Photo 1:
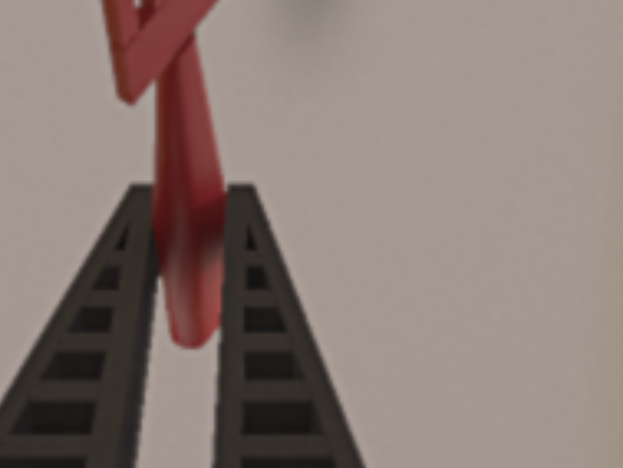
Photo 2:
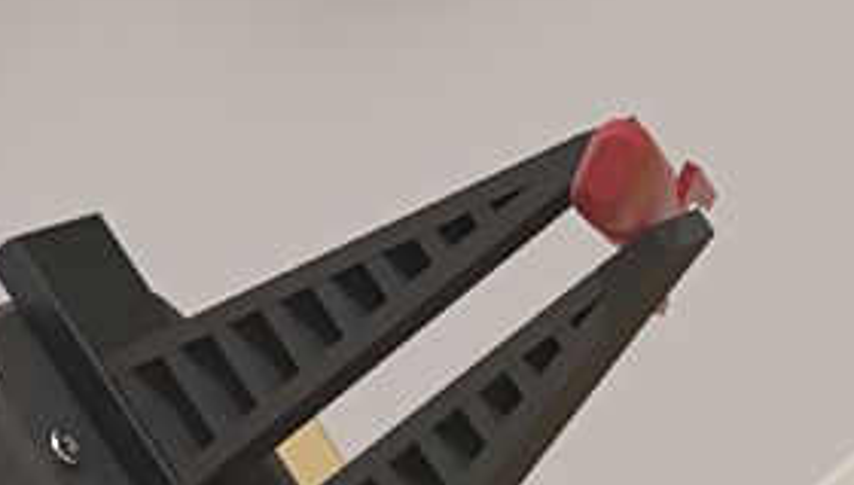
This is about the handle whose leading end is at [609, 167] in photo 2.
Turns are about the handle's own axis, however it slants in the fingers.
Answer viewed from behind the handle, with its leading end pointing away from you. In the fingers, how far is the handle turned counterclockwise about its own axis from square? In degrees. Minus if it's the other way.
-31
